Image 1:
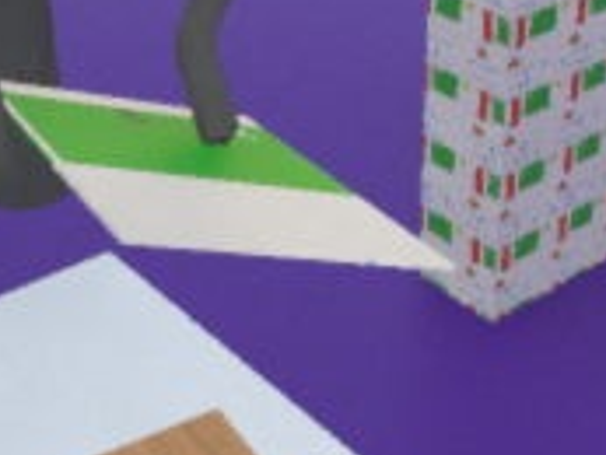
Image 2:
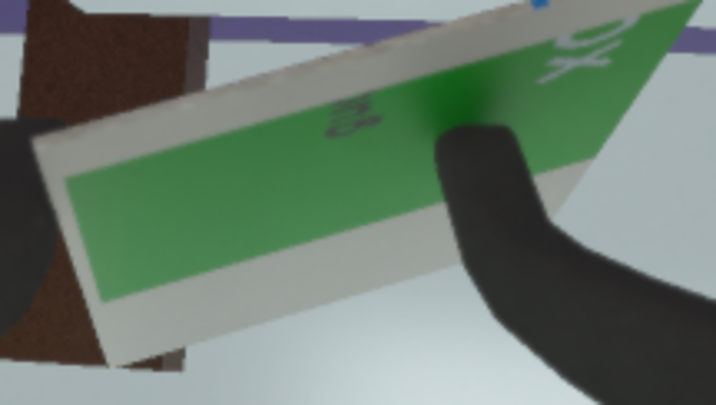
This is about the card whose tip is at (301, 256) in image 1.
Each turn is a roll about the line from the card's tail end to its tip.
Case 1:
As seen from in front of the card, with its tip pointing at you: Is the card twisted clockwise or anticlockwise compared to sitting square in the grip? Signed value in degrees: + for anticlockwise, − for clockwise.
-17
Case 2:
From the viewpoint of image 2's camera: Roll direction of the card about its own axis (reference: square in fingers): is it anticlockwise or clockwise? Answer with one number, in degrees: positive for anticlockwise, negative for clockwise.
17
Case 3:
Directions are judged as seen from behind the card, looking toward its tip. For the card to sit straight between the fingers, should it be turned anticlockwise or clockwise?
Clockwise
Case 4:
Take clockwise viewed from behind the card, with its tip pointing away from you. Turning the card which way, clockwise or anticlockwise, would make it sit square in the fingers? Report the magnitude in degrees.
17 degrees clockwise
